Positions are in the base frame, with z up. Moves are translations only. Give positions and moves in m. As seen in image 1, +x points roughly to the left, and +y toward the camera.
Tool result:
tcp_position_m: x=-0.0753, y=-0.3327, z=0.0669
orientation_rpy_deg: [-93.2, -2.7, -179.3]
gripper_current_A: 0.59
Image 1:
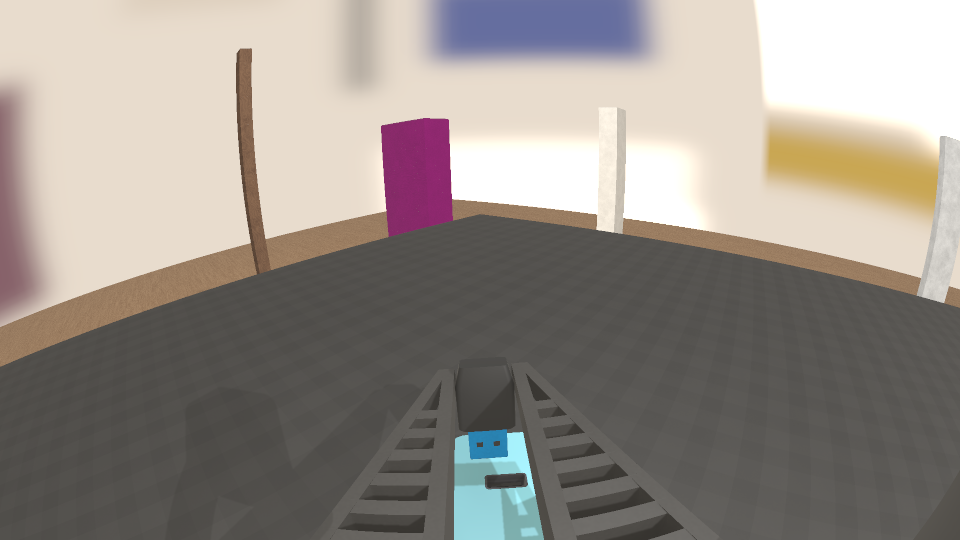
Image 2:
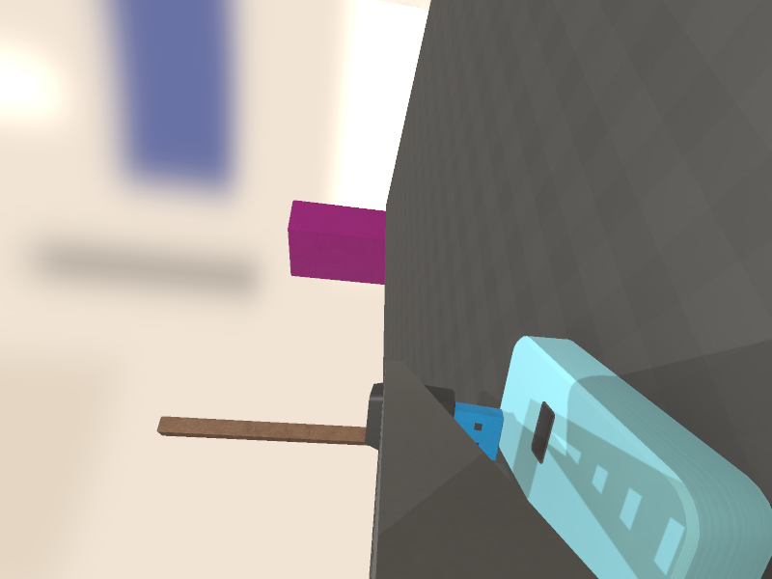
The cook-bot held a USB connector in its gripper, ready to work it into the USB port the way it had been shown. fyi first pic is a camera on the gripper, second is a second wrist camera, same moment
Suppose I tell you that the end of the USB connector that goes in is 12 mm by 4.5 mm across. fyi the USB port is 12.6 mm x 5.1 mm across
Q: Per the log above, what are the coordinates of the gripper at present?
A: x=-0.0753, y=-0.3327, z=0.0669
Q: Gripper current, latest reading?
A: 0.59 A
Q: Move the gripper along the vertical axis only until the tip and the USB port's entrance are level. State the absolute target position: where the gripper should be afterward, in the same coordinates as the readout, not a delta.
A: x=-0.0753, y=-0.3327, z=0.0594
